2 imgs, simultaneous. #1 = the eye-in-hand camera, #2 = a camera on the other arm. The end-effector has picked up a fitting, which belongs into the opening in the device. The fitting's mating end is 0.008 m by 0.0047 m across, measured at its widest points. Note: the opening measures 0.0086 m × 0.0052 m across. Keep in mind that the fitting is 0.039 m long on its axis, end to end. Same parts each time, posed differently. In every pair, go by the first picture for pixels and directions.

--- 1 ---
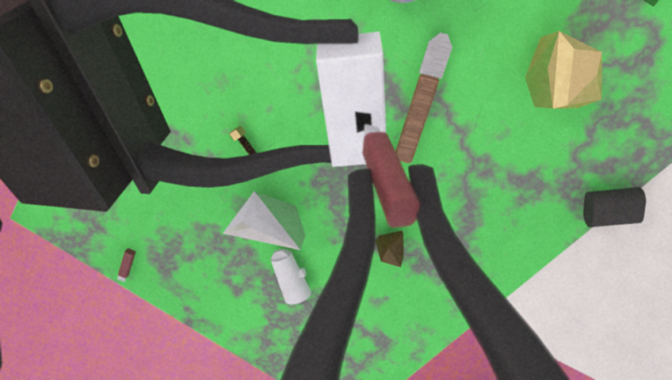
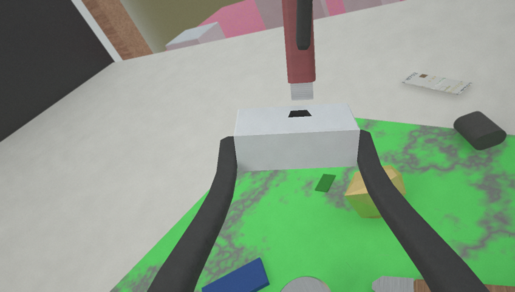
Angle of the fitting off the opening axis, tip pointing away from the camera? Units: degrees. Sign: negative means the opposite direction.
2
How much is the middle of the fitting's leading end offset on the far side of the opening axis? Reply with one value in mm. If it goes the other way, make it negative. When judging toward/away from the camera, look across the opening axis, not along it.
1.5

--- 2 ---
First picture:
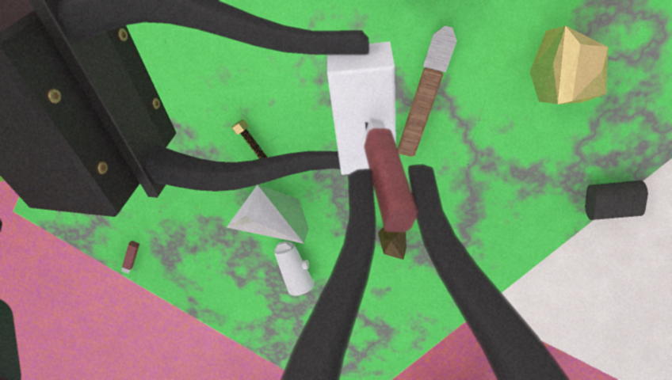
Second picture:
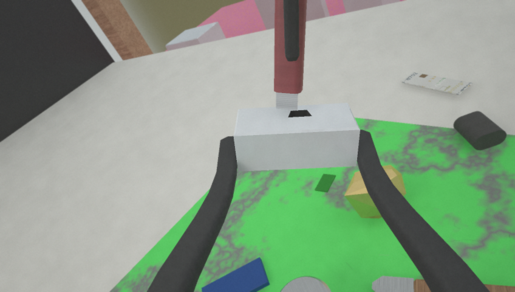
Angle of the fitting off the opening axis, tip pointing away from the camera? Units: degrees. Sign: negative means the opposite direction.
-4
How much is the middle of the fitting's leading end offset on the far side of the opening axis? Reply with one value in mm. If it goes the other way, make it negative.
-4.2

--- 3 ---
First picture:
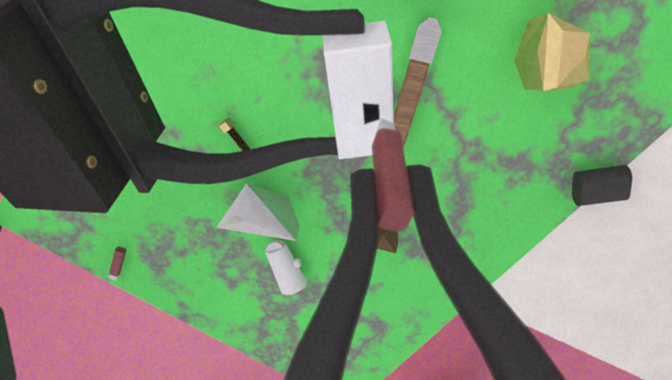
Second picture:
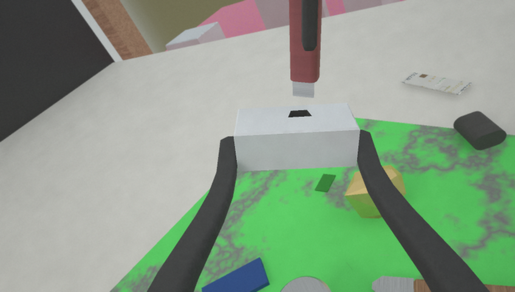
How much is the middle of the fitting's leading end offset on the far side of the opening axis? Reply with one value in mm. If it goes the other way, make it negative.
2.7
